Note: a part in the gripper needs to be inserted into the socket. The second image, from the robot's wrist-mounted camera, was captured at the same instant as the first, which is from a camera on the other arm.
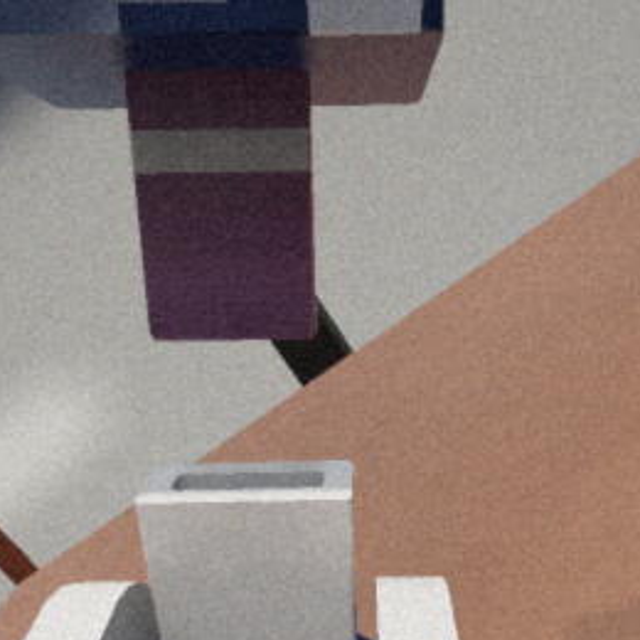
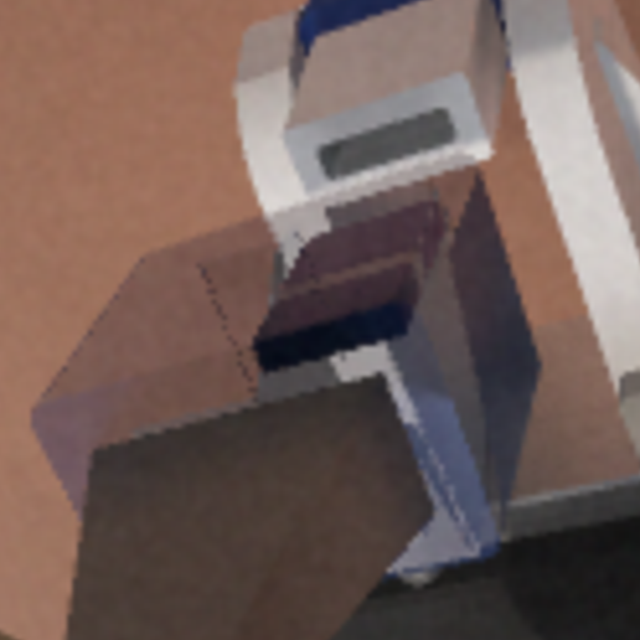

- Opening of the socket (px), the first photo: (248, 480)
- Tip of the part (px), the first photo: (234, 339)
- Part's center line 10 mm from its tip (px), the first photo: (223, 150)
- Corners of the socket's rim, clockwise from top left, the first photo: (177, 474), (324, 471), (322, 487), (169, 490)
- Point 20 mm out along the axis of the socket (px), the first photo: (214, 142)
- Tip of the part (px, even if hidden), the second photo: (376, 233)
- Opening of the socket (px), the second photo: (385, 144)
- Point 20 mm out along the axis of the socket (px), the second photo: (343, 303)
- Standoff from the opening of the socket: 10 mm
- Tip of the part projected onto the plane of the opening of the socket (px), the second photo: (394, 160)
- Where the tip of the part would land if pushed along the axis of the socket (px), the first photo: (249, 488)

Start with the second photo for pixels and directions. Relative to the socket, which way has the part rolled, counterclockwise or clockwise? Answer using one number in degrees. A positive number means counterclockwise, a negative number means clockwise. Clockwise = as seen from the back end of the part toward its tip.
0

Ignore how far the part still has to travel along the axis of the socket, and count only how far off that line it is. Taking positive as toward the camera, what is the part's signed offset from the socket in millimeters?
-1 mm

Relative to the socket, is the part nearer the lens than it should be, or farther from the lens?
Farther

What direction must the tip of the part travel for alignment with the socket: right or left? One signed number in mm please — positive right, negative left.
-1

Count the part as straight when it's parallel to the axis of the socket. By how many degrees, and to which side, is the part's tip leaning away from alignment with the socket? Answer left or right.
5 degrees, right

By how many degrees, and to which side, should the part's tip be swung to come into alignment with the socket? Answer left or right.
5 degrees, left

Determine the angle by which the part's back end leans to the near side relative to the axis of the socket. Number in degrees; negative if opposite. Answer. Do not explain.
+8

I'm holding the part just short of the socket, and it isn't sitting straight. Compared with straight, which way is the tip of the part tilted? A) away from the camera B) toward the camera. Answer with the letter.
A
